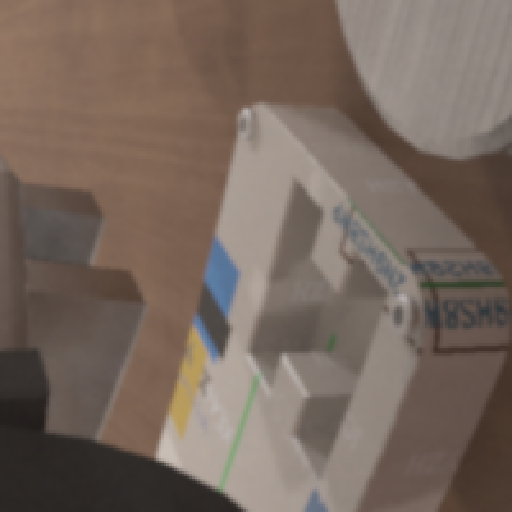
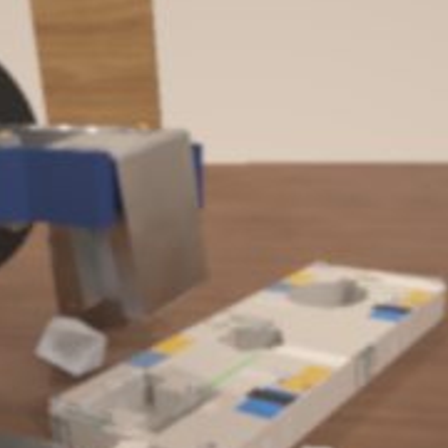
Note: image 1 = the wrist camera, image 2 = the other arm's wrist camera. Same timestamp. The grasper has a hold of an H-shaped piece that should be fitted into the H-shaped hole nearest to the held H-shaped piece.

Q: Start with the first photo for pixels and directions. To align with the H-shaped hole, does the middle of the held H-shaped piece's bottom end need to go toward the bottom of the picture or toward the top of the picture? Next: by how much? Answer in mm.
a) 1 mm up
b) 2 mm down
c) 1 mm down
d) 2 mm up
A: a

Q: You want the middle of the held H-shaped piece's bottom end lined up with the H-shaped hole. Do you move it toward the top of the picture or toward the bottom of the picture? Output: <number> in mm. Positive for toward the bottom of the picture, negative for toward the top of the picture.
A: -1

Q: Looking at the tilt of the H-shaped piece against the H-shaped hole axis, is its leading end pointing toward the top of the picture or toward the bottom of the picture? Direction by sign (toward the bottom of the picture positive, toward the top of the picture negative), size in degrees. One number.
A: 5

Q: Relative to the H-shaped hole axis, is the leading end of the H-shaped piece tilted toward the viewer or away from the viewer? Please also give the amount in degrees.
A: away, 4°

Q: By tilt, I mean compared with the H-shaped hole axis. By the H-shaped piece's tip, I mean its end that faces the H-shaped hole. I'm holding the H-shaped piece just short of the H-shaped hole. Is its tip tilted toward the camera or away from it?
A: Away from the camera.
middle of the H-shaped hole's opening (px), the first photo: (308, 327)
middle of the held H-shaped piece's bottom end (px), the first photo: (93, 333)
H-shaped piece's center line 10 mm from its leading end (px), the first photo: (34, 327)
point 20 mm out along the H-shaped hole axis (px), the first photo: (201, 329)
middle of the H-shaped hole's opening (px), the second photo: (150, 399)
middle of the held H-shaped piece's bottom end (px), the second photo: (139, 294)
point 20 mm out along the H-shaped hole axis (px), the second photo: (144, 347)
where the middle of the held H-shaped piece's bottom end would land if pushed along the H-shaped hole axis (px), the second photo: (149, 398)
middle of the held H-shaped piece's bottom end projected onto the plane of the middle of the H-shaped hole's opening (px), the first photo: (308, 331)

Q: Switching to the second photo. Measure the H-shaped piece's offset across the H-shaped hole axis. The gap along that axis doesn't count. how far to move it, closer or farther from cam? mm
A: closer, 1 mm
